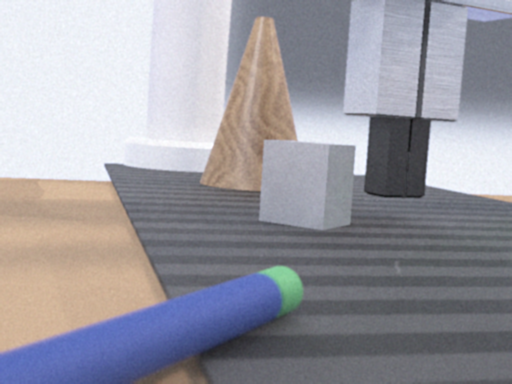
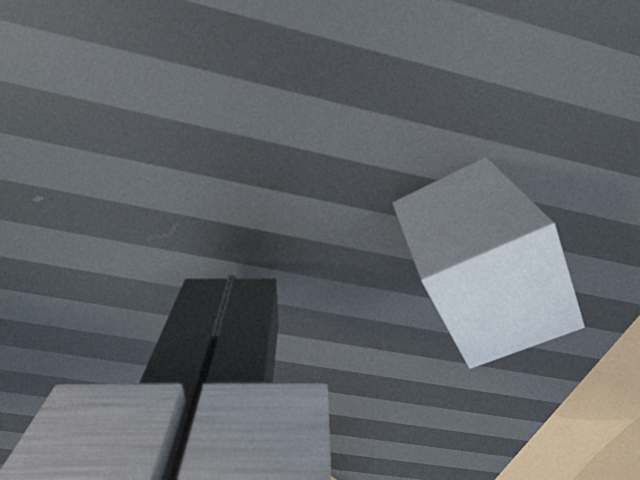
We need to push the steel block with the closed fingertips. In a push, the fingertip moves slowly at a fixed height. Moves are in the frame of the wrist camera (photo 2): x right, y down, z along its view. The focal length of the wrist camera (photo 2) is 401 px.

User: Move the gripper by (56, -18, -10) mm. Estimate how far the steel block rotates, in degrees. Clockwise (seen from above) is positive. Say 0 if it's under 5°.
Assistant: 31

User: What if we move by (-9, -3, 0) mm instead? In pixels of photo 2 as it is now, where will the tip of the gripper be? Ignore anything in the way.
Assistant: (199, 285)

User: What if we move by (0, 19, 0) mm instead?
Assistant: (234, 375)
